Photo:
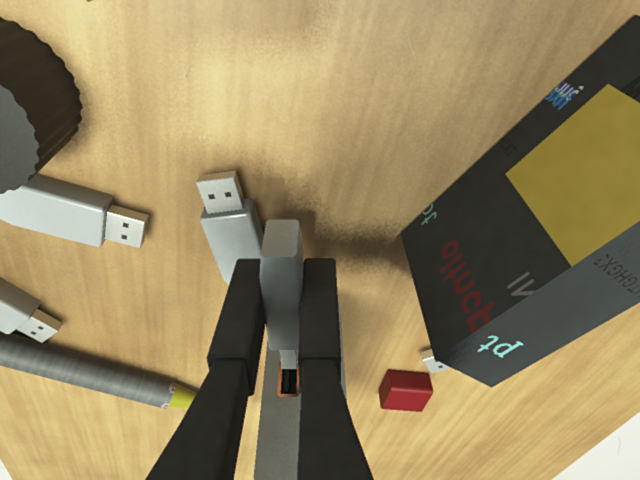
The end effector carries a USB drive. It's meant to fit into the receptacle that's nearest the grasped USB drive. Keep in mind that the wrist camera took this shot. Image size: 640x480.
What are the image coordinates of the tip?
(290, 352)

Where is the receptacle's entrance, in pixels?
(289, 376)

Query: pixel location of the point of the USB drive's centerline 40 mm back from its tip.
(281, 252)

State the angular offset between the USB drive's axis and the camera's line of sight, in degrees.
36°

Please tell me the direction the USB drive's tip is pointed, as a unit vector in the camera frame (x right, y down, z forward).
[0.01, 0.78, 0.63]

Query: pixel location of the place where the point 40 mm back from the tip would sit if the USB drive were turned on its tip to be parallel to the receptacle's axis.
(281, 252)

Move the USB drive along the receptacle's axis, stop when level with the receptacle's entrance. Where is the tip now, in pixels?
(292, 378)

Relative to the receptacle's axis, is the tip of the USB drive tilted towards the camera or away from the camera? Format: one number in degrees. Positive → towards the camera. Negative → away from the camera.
0

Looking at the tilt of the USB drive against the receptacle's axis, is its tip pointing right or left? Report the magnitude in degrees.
0°
